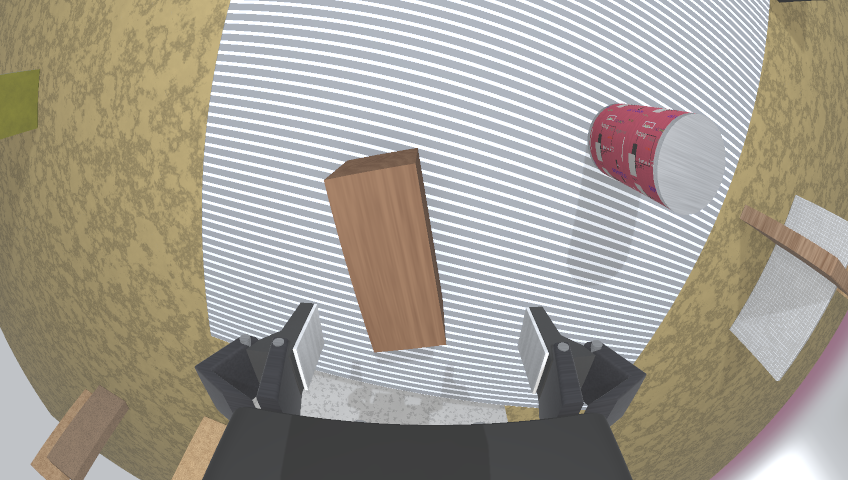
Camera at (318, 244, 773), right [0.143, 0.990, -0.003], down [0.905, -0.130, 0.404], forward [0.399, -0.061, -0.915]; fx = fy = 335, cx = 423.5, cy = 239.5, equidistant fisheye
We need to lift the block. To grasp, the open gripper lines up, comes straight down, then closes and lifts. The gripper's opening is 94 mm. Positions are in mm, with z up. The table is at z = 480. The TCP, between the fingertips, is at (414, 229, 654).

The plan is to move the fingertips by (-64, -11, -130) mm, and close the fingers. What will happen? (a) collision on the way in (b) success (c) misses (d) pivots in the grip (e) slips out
e

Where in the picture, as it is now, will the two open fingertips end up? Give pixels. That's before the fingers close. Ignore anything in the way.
(334, 149) and (458, 149)

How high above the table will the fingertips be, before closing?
44 mm
